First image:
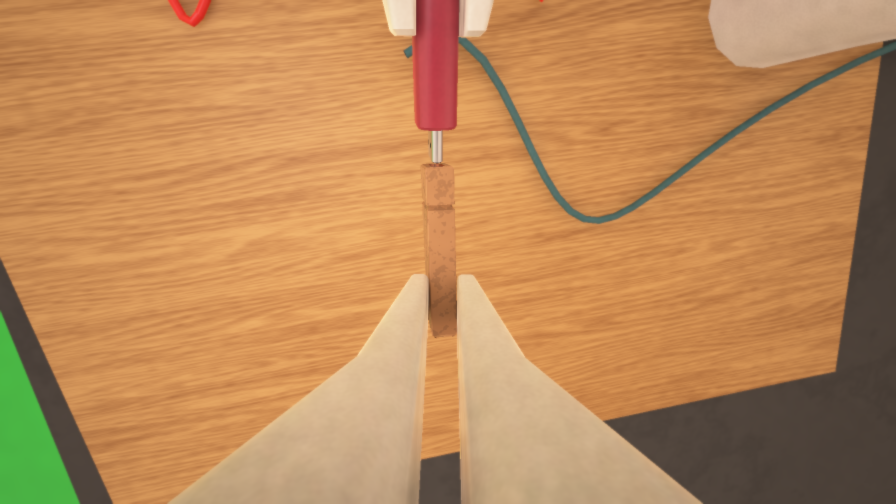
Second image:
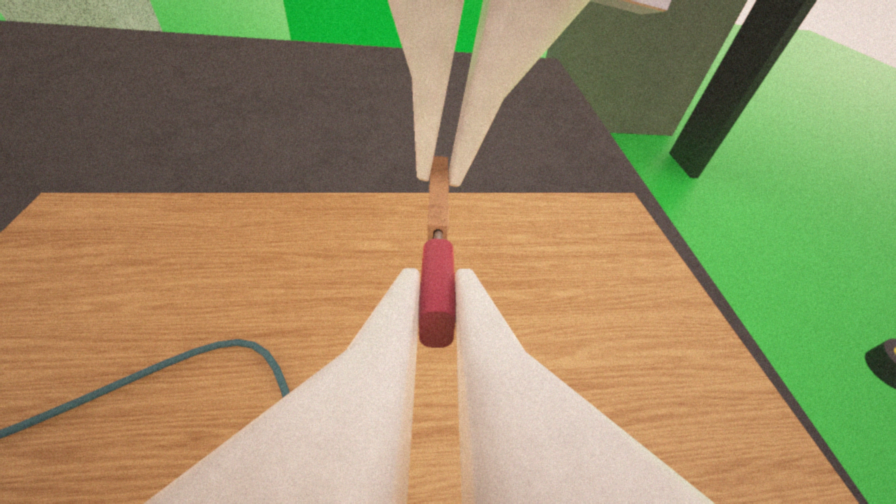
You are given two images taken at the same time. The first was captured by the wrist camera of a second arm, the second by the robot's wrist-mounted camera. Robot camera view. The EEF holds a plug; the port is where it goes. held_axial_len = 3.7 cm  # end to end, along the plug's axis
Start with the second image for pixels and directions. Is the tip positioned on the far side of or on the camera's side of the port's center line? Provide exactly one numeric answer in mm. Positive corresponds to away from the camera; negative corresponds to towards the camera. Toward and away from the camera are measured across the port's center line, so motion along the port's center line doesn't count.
-0.1
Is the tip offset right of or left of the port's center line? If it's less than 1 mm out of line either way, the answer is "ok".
ok
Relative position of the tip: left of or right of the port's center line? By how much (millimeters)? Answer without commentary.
0.2 mm right
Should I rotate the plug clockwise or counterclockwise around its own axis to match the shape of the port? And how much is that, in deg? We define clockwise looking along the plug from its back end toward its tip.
0°
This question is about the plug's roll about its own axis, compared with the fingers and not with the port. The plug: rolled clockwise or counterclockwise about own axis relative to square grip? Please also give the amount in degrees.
2° clockwise
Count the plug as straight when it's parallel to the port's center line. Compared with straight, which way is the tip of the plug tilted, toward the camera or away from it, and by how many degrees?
Away from the camera, 12°
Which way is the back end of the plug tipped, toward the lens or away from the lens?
Toward the lens
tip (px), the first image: (435, 158)
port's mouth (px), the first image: (436, 165)
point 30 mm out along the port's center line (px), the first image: (431, 11)
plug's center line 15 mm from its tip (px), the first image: (435, 85)
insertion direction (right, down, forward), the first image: [0.03, 0.96, 0.29]
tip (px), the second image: (438, 243)
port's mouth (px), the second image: (437, 240)
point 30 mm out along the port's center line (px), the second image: (436, 322)
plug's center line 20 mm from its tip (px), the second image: (437, 283)
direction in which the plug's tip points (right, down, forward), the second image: [-0.01, -0.52, 0.85]
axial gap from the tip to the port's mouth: 1.4 mm
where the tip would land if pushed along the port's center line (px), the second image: (438, 239)
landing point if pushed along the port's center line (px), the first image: (435, 165)
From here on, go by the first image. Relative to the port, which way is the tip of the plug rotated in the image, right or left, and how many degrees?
Left, 2 degrees
